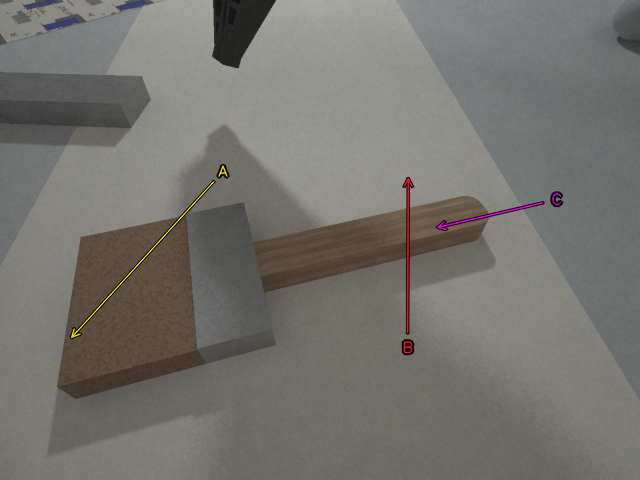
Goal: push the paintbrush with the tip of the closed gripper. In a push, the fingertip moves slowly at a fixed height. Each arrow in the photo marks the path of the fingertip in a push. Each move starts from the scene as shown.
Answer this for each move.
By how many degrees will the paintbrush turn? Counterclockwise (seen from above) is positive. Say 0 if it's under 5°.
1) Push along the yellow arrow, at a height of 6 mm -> 27
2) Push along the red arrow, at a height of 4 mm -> 25
